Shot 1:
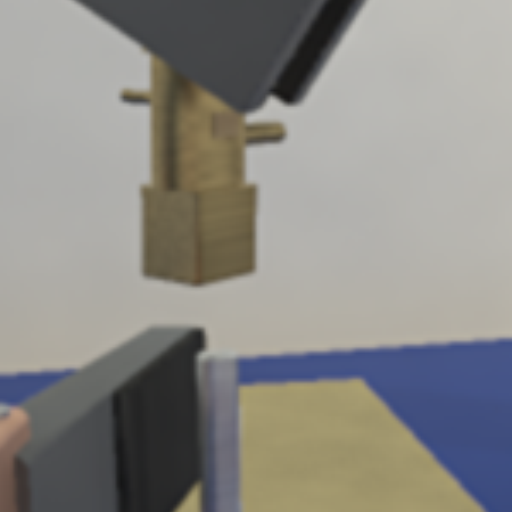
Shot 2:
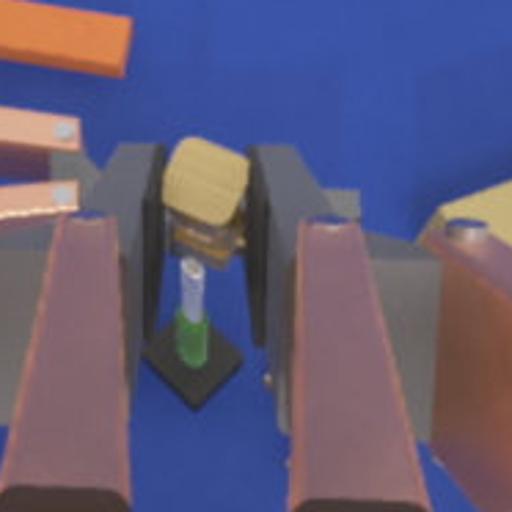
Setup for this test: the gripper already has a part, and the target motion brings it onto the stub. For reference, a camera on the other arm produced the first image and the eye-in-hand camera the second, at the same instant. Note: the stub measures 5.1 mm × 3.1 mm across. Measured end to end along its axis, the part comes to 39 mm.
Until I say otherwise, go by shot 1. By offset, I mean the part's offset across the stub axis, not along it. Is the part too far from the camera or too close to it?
Too far from the camera, by 4 mm.
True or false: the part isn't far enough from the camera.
False
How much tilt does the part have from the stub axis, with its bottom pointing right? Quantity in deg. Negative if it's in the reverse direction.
-1
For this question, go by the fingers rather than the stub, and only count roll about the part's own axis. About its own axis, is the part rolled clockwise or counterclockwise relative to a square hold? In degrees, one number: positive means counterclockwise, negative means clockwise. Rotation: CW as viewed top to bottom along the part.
-24
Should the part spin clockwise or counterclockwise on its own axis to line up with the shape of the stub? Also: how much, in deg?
clockwise, 19°
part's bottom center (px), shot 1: (199, 274)
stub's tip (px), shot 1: (217, 351)
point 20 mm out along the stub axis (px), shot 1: (213, 175)
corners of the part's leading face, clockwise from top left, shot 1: (139, 276), (200, 263), (258, 273), (199, 287)
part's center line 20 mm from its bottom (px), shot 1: (199, 98)
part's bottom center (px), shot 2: (208, 242)
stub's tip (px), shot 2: (192, 267)
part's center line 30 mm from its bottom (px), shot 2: (205, 196)
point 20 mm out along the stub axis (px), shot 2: (192, 238)
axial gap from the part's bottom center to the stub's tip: 8 mm
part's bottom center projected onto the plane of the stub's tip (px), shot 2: (207, 254)
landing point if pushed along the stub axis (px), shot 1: (201, 345)
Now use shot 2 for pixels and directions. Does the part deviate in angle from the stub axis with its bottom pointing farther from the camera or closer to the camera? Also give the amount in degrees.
farther, 2°
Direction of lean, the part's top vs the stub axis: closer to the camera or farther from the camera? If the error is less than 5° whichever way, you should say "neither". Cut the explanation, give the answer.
neither
